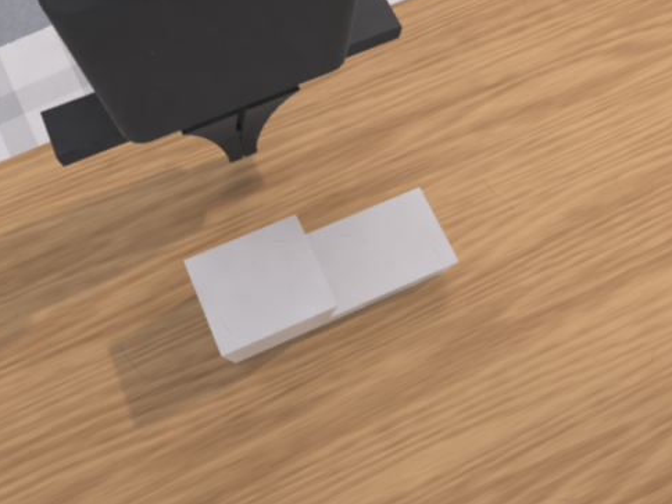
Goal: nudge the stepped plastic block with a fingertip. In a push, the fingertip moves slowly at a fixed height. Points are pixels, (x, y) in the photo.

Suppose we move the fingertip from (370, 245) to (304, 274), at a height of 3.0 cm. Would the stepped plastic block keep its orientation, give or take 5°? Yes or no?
Yes
